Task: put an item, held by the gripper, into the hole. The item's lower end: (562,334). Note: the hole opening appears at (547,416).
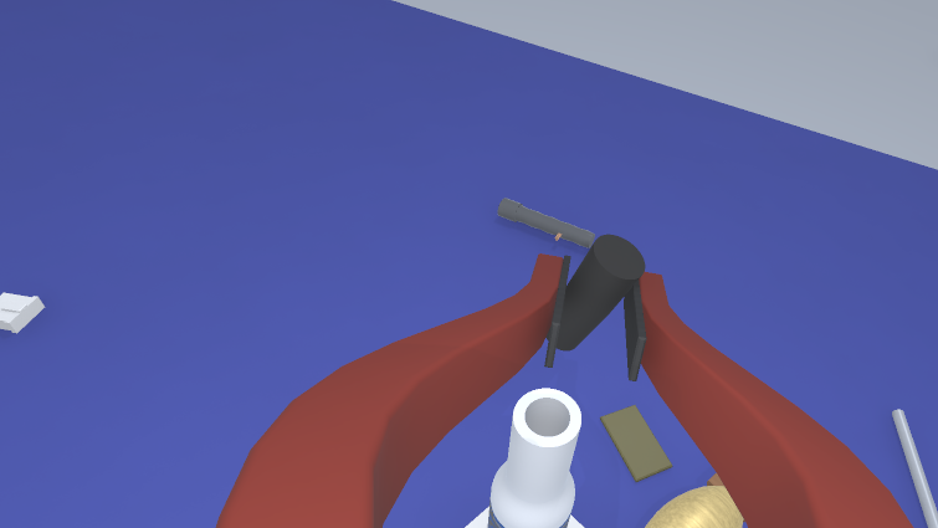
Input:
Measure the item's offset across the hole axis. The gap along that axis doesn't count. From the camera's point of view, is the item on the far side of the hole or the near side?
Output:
The far side
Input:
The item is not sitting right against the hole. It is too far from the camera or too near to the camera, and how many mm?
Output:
Too far from the camera, by 6 mm.
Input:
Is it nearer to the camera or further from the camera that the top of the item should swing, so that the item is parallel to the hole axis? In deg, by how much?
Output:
further, 2°
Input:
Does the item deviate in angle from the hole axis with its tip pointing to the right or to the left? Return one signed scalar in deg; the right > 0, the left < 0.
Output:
-17
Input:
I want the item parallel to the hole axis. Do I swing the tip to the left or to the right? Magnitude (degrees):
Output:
right, 17°
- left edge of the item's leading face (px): (544,328)
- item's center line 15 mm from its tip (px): (588,298)
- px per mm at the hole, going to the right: 3.8
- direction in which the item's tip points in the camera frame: [-0.45, 0.61, 0.66]
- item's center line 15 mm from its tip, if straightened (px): (570,291)
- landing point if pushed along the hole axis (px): (550,399)
